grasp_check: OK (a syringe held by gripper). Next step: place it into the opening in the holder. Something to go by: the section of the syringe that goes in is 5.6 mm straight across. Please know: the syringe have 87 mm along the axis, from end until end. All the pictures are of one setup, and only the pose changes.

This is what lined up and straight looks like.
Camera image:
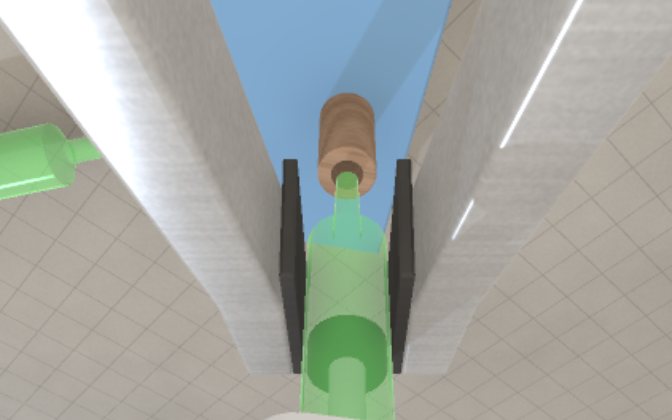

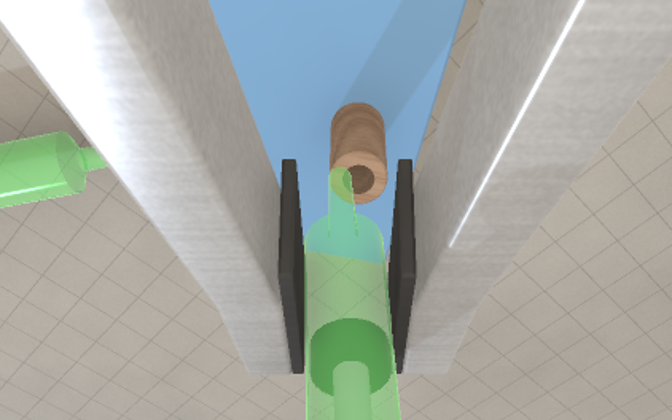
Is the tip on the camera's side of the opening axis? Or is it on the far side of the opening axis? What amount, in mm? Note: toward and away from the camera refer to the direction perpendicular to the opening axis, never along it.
3 mm to the camera's side
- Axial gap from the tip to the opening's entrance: 4 mm

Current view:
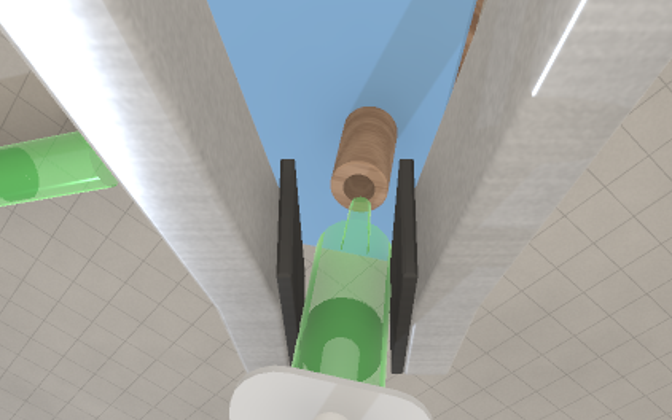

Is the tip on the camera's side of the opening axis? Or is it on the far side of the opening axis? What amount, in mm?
4 mm to the far side
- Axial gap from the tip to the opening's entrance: 1 mm

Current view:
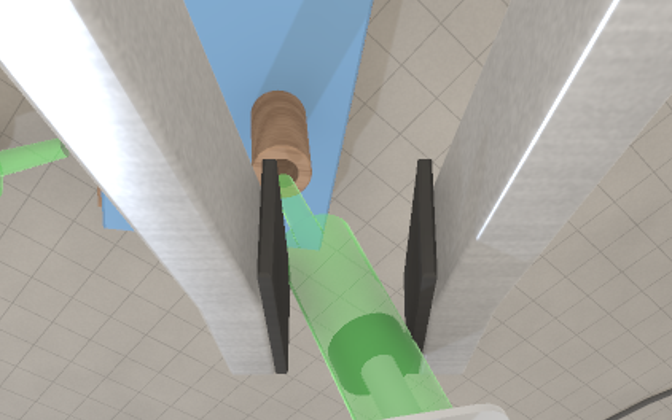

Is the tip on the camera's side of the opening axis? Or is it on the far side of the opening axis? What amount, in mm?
0 mm
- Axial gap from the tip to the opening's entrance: 4 mm

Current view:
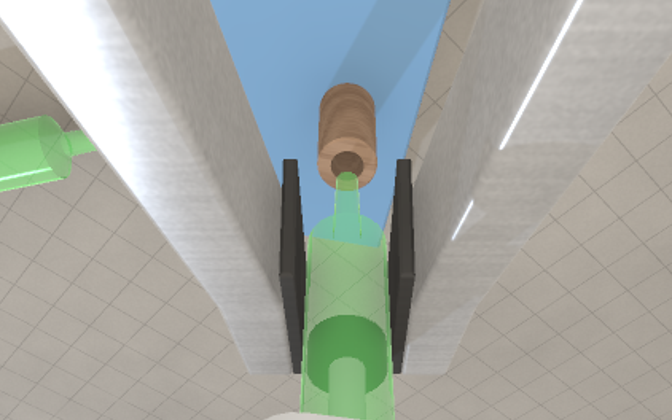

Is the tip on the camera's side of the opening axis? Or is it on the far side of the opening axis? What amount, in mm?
3 mm to the far side
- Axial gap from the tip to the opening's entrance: 1 mm

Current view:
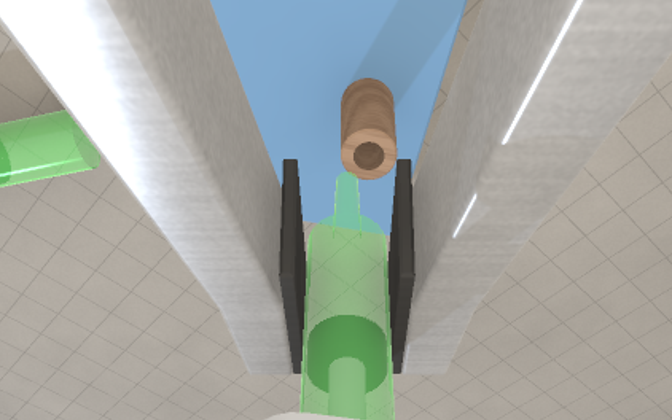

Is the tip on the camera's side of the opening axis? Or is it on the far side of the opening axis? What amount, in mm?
2 mm to the camera's side
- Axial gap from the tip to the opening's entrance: 12 mm

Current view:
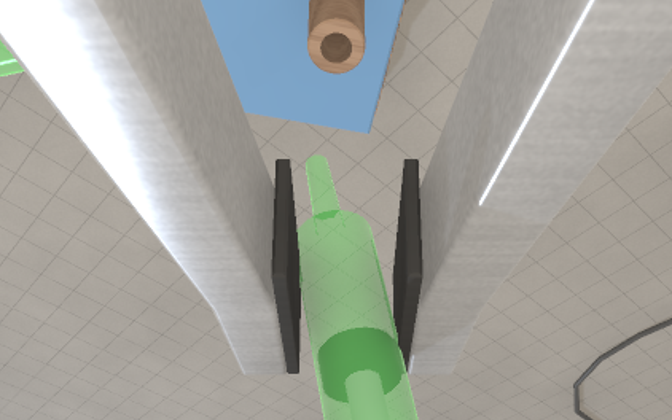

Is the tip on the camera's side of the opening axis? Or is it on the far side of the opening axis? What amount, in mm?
6 mm to the far side
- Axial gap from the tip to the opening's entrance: 30 mm

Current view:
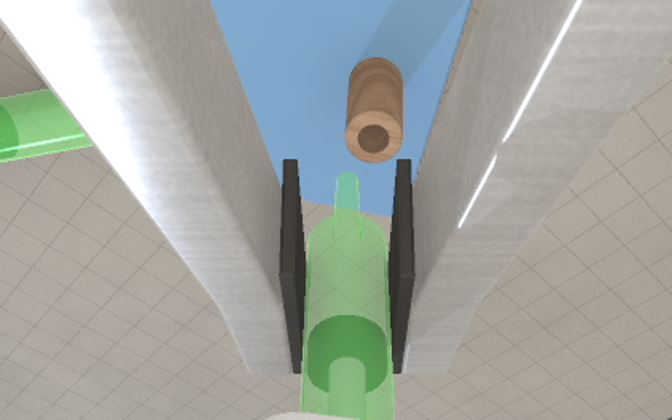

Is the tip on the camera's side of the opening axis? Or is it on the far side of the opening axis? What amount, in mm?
2 mm to the far side
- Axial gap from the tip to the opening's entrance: 12 mm
